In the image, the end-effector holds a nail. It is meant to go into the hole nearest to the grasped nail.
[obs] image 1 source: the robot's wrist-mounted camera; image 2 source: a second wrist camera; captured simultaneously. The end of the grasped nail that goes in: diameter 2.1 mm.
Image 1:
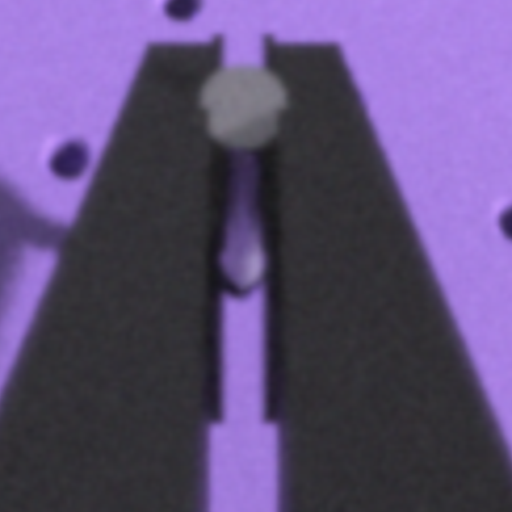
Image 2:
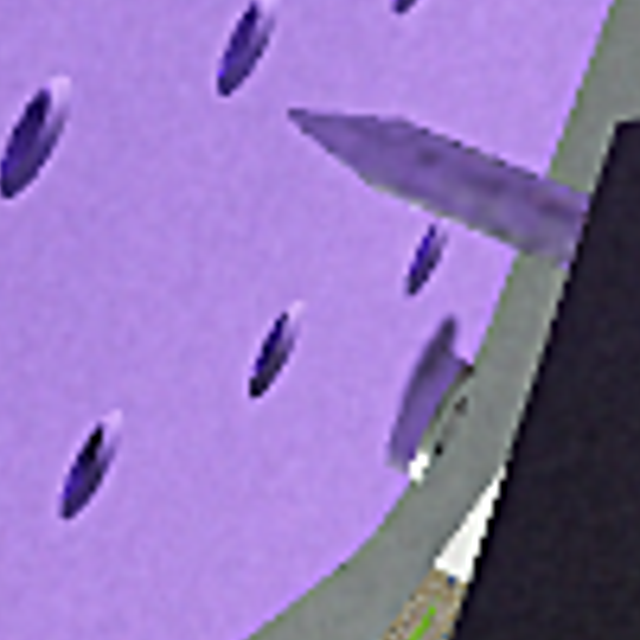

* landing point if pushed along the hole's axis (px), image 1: (240, 298)
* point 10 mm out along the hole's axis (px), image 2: (561, 192)
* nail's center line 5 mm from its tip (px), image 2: (449, 179)
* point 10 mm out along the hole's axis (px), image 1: (249, 215)
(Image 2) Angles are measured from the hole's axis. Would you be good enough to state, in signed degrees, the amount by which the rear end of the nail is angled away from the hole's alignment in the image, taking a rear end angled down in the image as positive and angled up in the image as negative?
-3°
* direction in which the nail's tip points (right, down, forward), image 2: [-0.90, -0.30, 0.30]
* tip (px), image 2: (290, 114)
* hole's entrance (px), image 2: (248, 41)
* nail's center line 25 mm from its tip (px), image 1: (243, 116)
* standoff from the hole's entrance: 2.2 mm
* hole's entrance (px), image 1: (236, 274)
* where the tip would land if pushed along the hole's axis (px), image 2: (221, 80)
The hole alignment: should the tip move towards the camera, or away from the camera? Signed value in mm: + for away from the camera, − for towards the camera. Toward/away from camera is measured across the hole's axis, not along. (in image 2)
0.6
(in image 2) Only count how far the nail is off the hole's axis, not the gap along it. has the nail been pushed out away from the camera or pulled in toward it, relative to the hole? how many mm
pulled in toward the camera, 0.6 mm
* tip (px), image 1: (243, 285)
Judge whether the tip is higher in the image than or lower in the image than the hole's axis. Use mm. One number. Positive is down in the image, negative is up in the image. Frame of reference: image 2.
1.3
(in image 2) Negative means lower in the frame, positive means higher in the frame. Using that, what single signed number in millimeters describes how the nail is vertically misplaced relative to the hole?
-1.3 mm
